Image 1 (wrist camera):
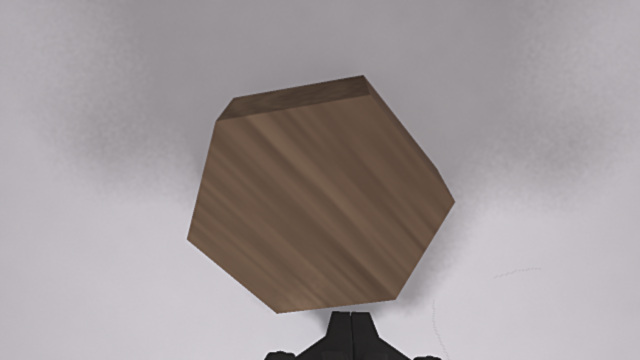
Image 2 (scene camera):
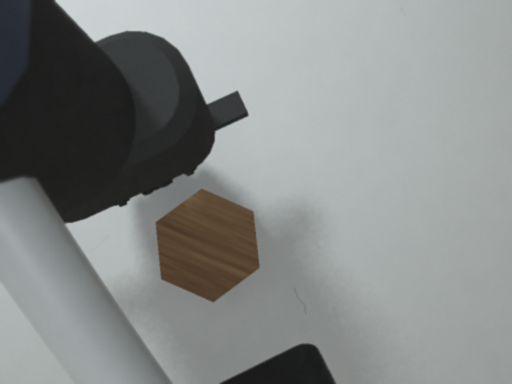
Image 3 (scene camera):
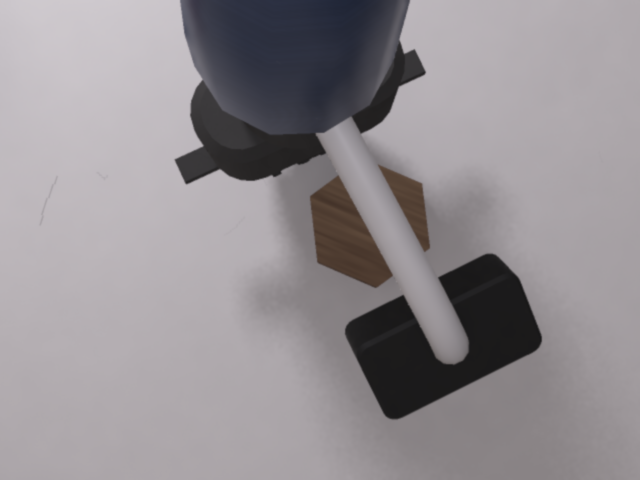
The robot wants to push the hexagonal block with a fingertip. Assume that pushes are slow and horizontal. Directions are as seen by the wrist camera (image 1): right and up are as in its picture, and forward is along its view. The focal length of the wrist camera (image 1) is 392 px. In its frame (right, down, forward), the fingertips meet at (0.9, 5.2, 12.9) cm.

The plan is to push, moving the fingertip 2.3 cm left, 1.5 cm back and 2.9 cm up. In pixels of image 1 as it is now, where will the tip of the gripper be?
(273, 258)

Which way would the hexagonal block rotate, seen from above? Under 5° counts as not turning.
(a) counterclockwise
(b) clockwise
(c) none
b
